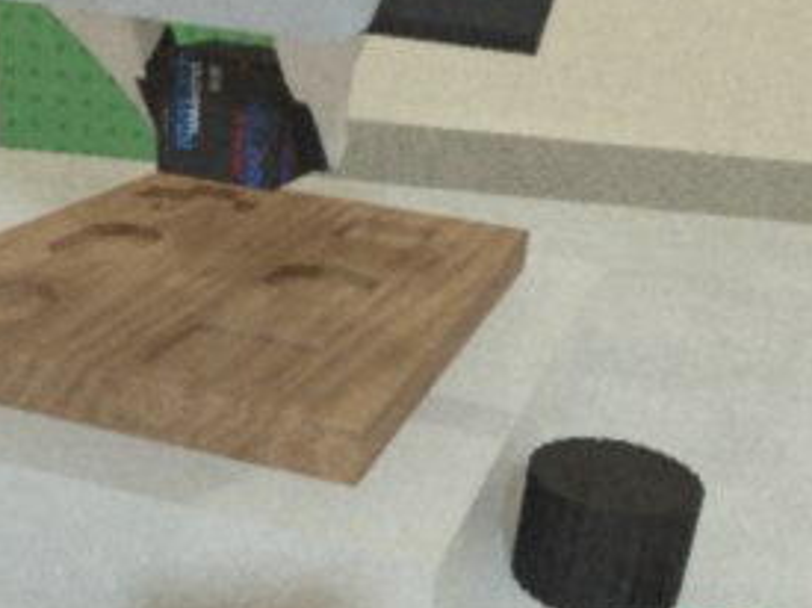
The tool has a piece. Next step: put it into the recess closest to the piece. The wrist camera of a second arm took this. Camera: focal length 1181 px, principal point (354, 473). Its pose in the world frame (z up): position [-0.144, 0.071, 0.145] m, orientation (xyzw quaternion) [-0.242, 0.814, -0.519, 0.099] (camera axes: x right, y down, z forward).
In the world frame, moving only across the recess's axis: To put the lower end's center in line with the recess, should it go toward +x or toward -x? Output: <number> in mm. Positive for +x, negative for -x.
0.7
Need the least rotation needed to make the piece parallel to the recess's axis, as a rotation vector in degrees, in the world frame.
[0, 0, 0]
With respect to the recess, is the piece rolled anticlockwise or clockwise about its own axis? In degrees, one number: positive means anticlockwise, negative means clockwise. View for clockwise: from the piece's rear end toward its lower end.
0
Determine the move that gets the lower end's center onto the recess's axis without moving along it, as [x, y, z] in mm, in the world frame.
[0.7, -1.2, 0.0]
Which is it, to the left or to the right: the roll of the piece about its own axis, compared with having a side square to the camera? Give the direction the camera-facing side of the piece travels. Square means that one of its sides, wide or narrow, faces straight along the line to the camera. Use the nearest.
Left
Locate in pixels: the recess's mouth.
(232, 348)
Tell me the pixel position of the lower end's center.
(240, 170)
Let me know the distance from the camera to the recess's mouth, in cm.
28.6 cm
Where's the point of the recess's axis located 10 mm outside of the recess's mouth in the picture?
(234, 308)
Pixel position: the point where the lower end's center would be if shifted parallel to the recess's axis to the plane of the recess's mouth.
(231, 350)
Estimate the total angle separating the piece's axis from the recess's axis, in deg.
0°
